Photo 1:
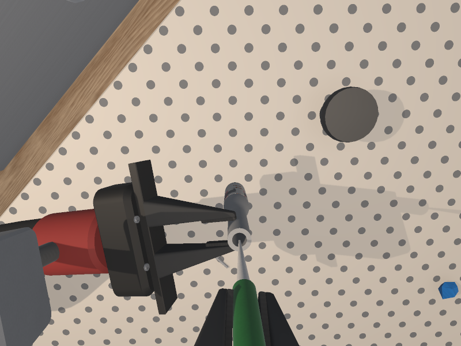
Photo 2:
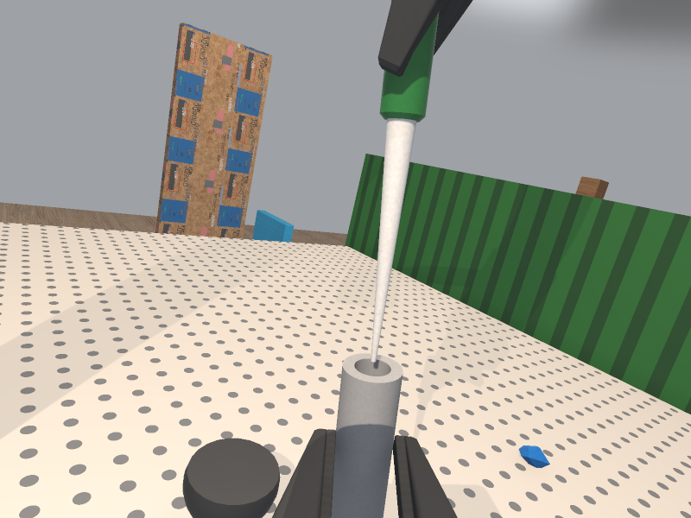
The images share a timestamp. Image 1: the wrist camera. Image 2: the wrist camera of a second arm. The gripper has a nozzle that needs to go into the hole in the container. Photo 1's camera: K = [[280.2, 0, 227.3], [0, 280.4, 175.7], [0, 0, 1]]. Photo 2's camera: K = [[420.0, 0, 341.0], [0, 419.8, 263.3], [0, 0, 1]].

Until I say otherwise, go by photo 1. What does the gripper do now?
It's lined up and straight, so guide it straight in.
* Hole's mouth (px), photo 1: [239, 239]
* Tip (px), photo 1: [239, 240]
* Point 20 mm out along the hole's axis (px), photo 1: [240, 253]
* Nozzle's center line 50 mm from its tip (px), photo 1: [243, 283]
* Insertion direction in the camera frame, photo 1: [0.01, -0.12, 0.99]
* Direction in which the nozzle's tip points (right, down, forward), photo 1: [0.01, -0.12, 0.99]
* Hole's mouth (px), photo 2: [372, 367]
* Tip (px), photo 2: [373, 360]
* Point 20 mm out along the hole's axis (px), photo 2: [382, 286]
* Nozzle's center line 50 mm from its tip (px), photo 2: [399, 141]
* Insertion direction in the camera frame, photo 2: [-0.09, 0.97, 0.24]
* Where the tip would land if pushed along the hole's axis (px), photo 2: [372, 367]
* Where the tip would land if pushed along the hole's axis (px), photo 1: [239, 239]
